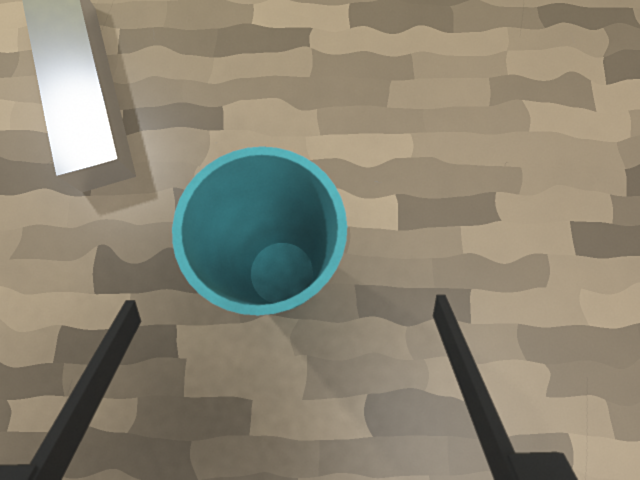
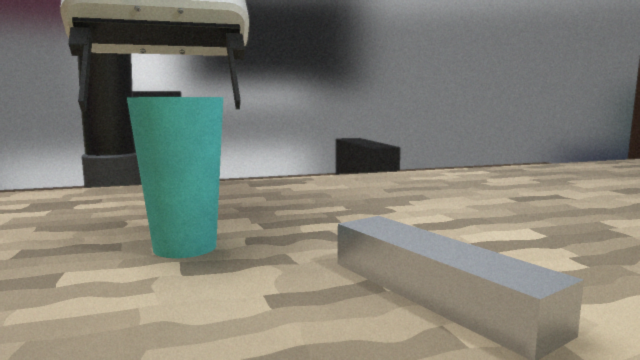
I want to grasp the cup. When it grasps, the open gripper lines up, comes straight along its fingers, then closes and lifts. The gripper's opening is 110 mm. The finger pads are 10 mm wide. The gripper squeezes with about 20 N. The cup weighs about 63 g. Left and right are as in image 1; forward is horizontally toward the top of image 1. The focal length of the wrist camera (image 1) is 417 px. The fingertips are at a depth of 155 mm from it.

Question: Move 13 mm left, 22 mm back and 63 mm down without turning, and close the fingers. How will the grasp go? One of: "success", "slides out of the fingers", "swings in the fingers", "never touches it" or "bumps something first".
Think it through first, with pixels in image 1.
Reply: Open fingertips: (159, 362) and (376, 358)
Their height above the table: 42 mm
Way in: clear.
Between the pads: nothing. They close 27 mm to the side of it.
Answer: never touches it

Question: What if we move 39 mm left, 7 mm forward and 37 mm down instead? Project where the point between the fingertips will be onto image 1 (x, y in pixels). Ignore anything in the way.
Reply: (207, 299)

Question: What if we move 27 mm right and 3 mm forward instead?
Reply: (359, 299)

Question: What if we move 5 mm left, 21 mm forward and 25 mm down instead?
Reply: (280, 264)

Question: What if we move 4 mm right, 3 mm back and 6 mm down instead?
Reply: (298, 317)

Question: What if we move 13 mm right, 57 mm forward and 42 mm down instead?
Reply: (321, 201)

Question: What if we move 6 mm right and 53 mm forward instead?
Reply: (304, 174)

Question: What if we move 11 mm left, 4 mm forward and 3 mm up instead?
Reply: (257, 297)

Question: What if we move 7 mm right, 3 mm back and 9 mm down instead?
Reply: (306, 318)
